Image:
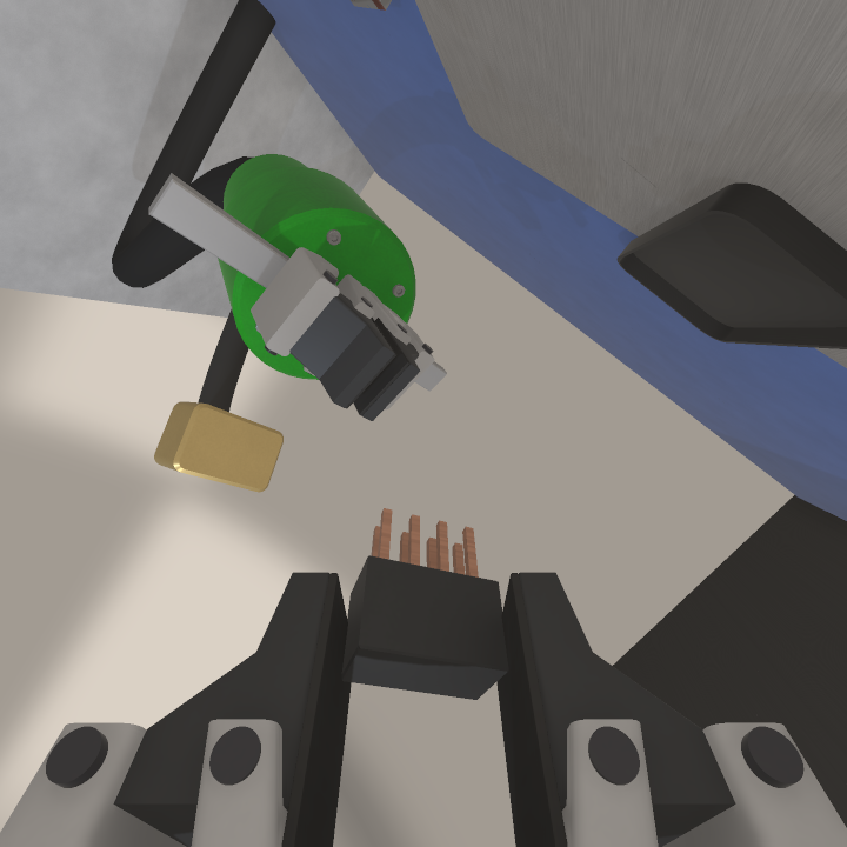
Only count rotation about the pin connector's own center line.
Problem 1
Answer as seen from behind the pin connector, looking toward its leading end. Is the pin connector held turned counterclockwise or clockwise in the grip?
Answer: Clockwise
